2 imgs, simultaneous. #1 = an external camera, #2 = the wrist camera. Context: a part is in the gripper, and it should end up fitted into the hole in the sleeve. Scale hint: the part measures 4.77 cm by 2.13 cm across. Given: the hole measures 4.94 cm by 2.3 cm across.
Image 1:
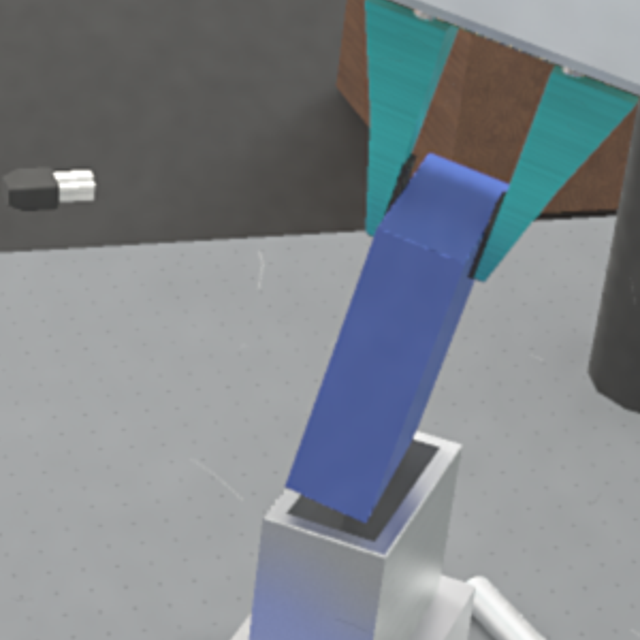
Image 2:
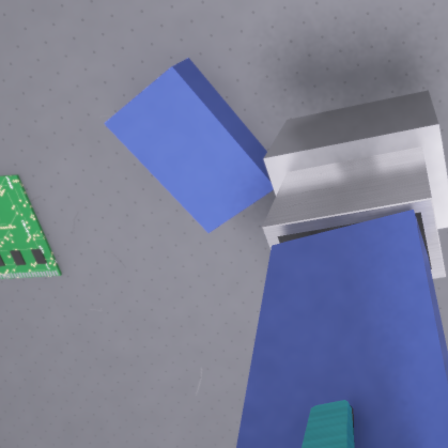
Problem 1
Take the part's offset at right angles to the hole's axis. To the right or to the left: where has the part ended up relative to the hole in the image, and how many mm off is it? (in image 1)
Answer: To the left, 4.0 mm
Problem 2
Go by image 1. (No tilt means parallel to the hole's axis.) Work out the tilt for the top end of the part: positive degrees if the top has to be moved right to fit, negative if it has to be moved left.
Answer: -11°
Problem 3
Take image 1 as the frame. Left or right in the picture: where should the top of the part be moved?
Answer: Left
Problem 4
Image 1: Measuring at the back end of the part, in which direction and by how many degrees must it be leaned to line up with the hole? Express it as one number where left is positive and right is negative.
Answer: +11°
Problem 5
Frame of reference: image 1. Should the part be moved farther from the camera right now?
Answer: No
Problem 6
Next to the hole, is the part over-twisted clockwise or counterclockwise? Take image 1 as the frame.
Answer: counterclockwise
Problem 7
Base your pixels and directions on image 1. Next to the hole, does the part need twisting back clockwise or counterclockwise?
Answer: clockwise
